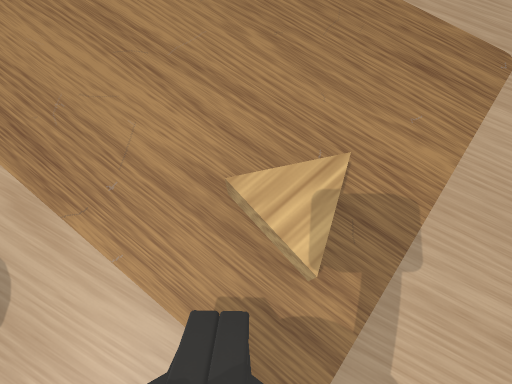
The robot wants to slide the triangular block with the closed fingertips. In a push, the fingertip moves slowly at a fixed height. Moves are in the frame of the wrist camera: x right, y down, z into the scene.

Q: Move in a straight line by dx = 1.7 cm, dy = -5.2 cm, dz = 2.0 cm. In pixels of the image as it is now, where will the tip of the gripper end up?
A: (269, 190)

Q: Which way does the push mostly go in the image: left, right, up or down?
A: up

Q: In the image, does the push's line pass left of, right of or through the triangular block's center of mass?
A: Left of it

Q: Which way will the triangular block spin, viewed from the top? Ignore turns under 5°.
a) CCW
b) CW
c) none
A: b
